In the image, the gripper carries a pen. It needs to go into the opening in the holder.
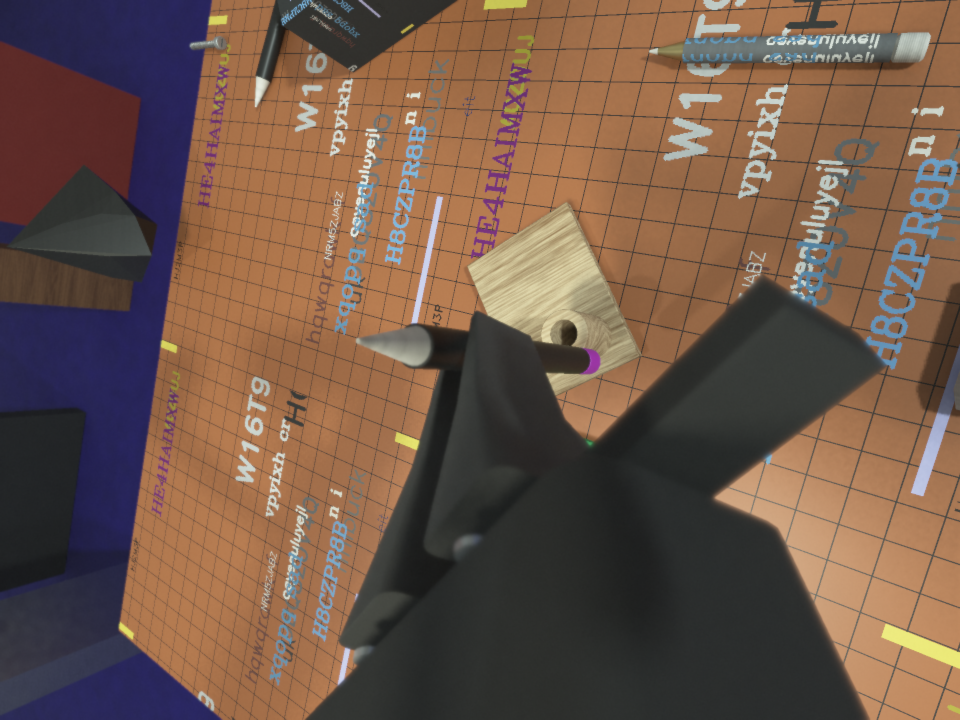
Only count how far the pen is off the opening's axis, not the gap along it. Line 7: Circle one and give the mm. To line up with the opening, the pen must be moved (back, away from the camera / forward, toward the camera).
Back, away from the camera, 11.2 mm

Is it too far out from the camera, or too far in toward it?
Too far in toward the camera, 11.2 mm.

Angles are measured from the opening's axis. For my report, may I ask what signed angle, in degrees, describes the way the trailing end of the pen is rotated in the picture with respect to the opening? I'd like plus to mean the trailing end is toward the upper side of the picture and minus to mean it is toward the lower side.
+2°

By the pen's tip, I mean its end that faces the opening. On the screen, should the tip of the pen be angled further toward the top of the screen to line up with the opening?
Yes

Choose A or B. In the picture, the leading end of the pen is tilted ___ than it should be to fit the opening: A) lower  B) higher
A

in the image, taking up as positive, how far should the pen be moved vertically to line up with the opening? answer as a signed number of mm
+9.6 mm

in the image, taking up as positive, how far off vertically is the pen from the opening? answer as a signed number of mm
-9.6 mm

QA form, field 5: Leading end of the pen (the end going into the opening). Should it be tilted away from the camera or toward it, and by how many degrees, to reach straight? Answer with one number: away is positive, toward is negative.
2°

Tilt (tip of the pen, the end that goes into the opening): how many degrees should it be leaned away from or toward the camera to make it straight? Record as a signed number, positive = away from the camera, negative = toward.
2°

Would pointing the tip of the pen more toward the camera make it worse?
Yes
